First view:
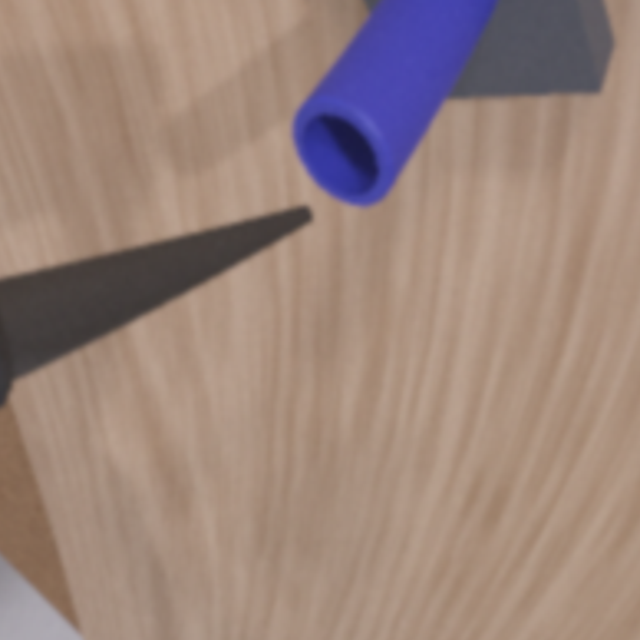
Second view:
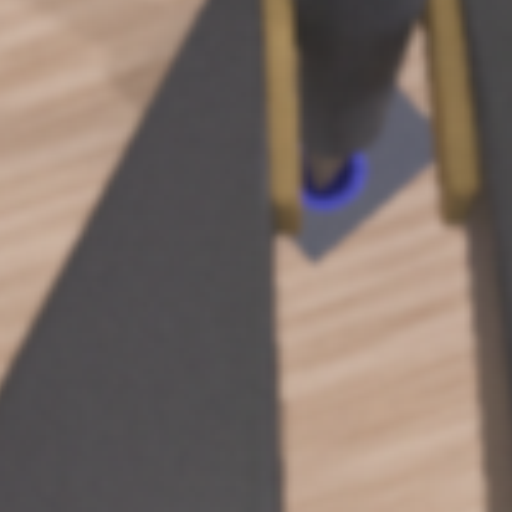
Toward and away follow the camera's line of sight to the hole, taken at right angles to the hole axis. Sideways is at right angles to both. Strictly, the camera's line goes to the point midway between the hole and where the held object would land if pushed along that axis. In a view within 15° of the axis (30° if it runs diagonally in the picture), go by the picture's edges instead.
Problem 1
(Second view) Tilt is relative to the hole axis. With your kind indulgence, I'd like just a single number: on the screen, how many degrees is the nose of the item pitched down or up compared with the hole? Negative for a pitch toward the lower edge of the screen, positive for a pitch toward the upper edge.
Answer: -23°

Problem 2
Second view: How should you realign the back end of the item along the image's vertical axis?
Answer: Tilt it down

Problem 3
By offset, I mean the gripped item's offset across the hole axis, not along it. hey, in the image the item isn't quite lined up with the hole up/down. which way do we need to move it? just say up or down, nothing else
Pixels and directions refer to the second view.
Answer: up

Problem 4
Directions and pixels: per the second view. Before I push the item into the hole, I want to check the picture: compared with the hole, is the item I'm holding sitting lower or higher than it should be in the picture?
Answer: lower

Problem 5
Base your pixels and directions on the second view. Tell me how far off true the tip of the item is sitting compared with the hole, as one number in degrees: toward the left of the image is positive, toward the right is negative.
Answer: 3°

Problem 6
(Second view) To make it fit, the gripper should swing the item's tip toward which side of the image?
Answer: Right

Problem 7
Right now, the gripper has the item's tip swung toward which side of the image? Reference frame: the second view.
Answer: Left
